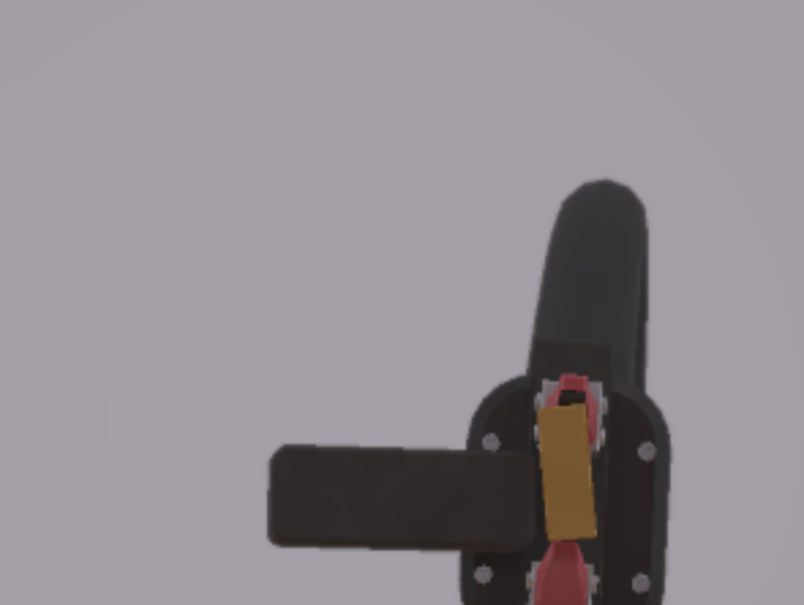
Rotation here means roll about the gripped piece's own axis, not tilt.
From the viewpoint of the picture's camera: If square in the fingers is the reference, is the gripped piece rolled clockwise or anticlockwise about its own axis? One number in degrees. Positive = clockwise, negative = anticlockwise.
-8
